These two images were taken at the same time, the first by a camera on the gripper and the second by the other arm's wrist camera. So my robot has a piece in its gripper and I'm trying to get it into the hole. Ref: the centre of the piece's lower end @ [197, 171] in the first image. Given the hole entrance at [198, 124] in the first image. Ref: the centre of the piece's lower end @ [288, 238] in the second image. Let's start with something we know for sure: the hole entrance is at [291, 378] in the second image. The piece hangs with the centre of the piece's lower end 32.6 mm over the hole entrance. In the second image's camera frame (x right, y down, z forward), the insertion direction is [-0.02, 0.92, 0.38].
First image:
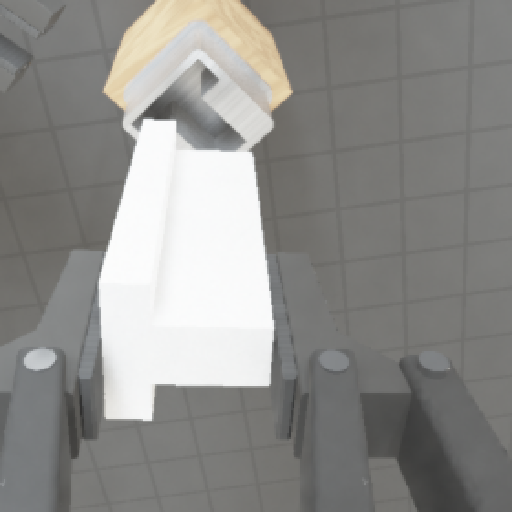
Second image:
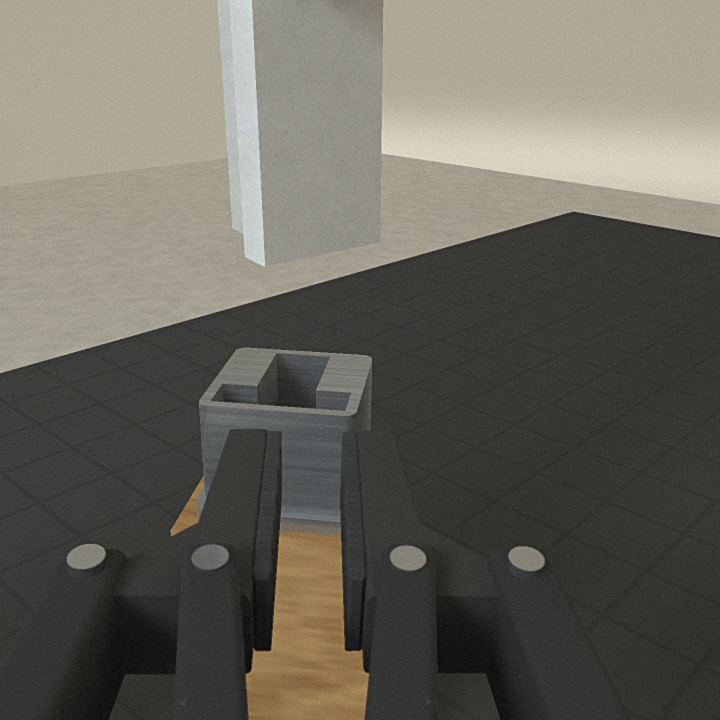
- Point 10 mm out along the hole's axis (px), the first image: [198, 137]
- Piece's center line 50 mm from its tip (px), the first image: [191, 276]
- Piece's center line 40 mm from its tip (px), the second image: [281, 35]
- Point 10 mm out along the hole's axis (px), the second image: [290, 337]
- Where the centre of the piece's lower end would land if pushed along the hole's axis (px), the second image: [290, 378]
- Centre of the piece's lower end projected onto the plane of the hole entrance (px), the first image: [198, 123]

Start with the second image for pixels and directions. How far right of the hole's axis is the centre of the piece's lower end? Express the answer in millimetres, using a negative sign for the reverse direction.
0

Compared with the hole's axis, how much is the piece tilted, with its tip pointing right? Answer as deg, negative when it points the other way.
1

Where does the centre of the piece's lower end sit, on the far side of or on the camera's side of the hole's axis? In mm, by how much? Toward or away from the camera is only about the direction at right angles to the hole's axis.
0 mm

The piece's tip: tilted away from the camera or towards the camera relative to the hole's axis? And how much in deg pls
Away, 2°

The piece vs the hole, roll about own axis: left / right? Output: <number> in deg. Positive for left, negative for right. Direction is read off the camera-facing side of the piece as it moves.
-44

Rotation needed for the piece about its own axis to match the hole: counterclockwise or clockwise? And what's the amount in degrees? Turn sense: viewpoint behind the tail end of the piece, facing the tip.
Clockwise, 44°
